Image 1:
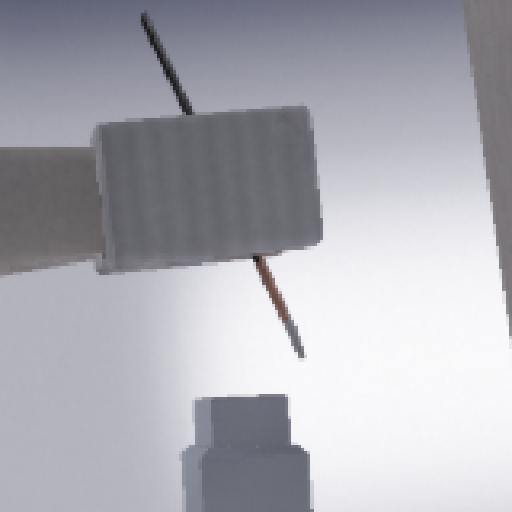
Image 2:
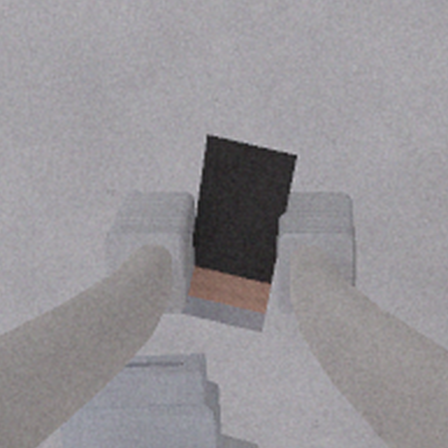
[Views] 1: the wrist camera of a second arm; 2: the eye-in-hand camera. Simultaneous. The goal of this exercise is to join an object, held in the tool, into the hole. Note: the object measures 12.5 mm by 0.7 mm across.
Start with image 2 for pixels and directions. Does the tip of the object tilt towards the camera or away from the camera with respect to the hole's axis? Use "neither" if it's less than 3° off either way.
away

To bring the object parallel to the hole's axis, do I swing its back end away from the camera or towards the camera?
away

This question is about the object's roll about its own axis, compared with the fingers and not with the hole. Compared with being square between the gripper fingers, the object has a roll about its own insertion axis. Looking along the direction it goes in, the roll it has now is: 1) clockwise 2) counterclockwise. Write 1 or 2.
1

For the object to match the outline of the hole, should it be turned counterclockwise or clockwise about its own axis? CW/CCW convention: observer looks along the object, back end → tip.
counterclockwise

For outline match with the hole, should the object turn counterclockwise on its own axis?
yes

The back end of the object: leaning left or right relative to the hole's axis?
right

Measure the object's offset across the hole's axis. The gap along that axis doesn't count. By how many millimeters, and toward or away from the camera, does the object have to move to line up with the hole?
3 mm toward the camera.

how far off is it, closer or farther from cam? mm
farther, 3 mm

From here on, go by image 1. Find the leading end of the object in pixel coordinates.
[298, 344]

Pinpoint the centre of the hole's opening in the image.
[238, 395]

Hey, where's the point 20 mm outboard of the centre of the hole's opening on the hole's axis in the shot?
[227, 200]

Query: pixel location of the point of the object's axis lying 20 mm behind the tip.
[209, 155]

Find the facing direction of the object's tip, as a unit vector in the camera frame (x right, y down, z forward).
[0.41, 0.85, 0.33]

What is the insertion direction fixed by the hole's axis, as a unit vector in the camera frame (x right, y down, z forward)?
[0.05, 1.00, 0.07]

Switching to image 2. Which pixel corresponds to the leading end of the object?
[222, 321]

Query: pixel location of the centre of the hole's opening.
[138, 364]

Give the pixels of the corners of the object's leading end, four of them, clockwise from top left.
[182, 310], [262, 329], [261, 332], [181, 313]

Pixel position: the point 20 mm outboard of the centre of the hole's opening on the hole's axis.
[127, 236]

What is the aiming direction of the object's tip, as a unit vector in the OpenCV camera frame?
[-0.17, 0.76, 0.63]

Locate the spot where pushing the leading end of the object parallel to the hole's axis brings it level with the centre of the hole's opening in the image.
[223, 349]

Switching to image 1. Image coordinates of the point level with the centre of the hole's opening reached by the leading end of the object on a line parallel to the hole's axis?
[301, 392]
